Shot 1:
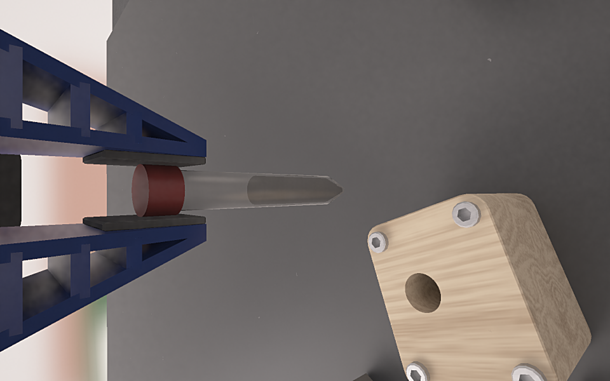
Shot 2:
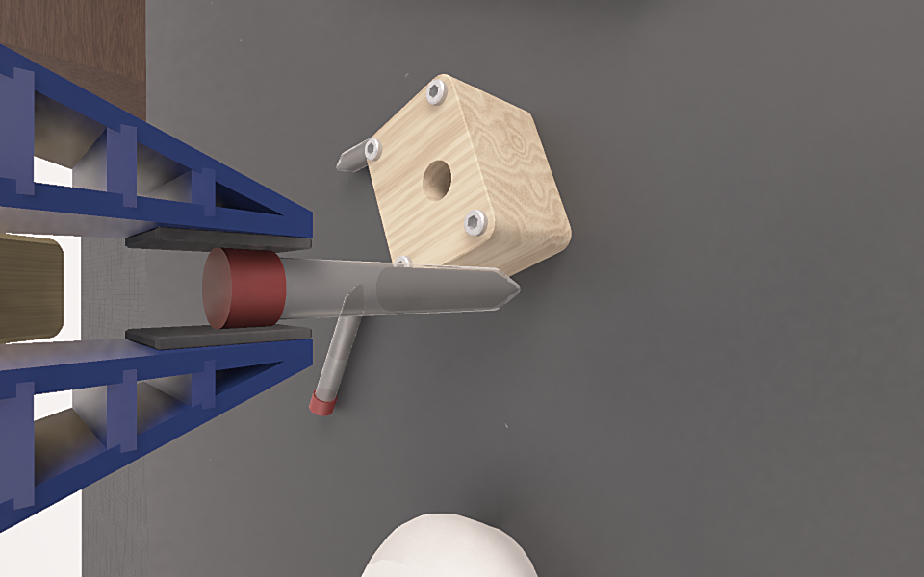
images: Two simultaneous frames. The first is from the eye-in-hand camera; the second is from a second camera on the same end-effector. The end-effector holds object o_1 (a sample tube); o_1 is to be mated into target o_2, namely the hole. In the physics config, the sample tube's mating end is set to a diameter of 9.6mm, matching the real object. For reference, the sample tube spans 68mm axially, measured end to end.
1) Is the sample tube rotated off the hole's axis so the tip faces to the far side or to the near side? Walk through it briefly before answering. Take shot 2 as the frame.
Tip at [516, 289]
50 mm back along its center line: [327, 288]
If it were straight, that would be at [335, 289]
The difference has a component of 8.1 px to the far side
At about 3.58 px/mm, that's 8.1 / 3.58 = 2.3 mm
Its tail end leans asin(2.3 / 50) = 3° that way, so its tip points to the near side
Final answer: Near side

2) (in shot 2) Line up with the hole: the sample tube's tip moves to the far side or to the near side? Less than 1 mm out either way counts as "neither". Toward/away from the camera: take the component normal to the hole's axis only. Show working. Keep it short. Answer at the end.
Shot 2: tip at [516, 289], hole at [436, 180]
Shot 1: tip at [341, 190], hole at [422, 292]
Let g be the gap along the axis, d the offset away from shot 2's camera, and s the offset downward in shot 2
s ≈ 24.8 mm
In shot 2 it looks -23.7 mm out along the axis: 0.72 g + 0.69 d - 0.08 s = -23.7
In shot 1 it looks 9.7 mm out along the axis: 0.55 g - 0.63 d - 0.55 s = 9.7
Solving: g = 2.9 mm, d = -34.5 mm
Final answer: Far side

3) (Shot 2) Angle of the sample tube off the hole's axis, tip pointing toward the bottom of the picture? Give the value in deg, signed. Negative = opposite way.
0
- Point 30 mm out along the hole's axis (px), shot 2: [346, 160]
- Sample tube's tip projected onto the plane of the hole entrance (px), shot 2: [523, 289]
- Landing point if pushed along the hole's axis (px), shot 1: [347, 190]

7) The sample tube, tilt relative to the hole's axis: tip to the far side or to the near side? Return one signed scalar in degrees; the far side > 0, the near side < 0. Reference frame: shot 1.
3

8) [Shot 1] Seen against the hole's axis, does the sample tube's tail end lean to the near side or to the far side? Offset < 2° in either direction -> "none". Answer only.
Near side
